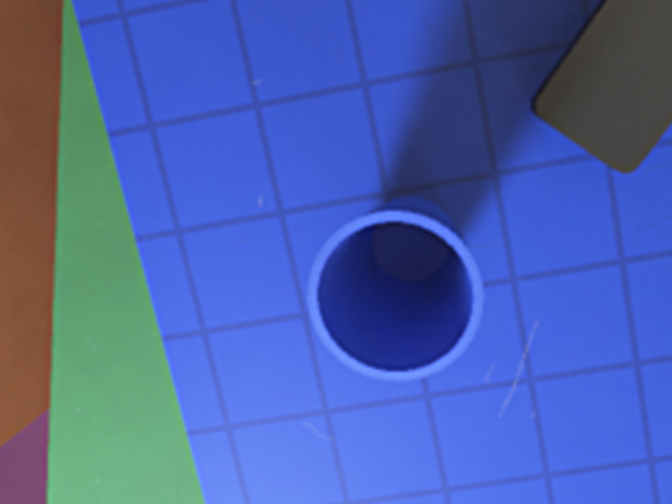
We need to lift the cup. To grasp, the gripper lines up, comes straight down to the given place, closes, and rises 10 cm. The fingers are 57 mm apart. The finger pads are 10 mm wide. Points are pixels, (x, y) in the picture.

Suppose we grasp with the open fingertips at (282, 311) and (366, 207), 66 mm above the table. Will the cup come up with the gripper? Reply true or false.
false
